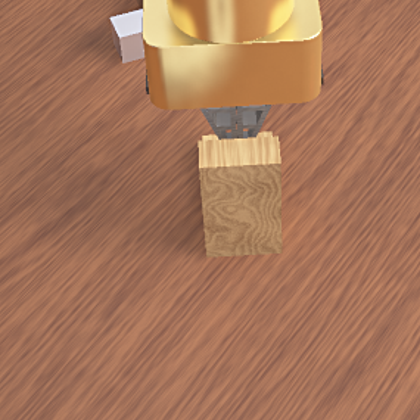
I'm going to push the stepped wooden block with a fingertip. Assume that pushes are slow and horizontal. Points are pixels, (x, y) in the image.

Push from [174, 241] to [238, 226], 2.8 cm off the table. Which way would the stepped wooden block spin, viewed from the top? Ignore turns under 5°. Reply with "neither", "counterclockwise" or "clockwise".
neither
